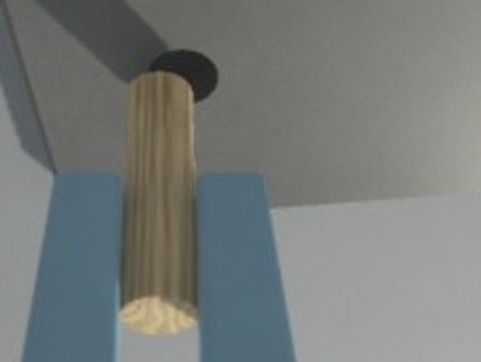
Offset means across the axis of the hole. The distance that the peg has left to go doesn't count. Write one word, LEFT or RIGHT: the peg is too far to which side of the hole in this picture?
LEFT
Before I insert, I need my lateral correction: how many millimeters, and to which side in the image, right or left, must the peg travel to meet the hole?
3 mm, right
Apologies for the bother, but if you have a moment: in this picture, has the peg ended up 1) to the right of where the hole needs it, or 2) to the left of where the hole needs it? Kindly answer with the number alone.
2
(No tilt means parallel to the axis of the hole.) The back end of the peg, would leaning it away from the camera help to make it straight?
No
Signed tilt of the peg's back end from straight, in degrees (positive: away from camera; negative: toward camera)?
+6°
